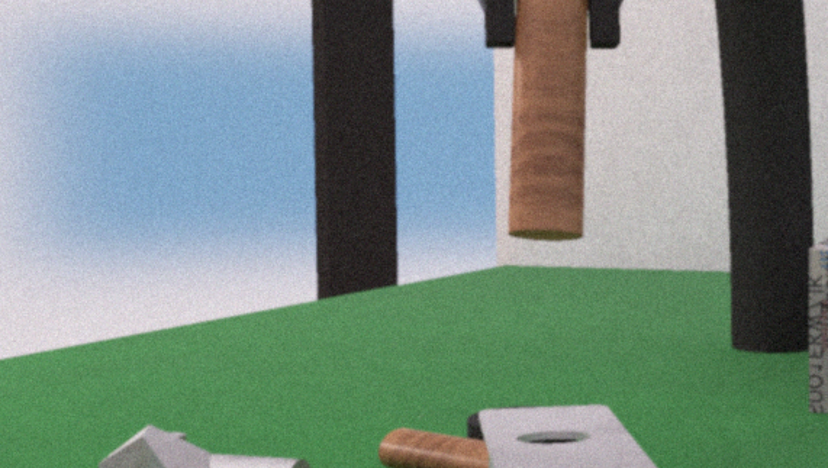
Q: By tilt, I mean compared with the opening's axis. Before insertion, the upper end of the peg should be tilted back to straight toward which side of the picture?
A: Left
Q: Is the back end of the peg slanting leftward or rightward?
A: It slants rightward.
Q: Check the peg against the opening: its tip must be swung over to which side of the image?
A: Right
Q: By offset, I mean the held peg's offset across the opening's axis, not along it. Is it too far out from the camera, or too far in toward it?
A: Too far in toward the camera, 3 mm.
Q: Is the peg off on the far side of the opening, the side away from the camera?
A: No
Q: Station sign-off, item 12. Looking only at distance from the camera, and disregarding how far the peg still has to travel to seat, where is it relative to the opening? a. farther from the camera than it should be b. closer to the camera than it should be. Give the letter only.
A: b
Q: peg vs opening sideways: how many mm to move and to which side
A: 2 mm, right
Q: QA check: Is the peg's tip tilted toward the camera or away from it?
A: The tip is tilted 16° toward the camera.
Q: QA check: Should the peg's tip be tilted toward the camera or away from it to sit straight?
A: The tip should be tilted 16° away from the camera.
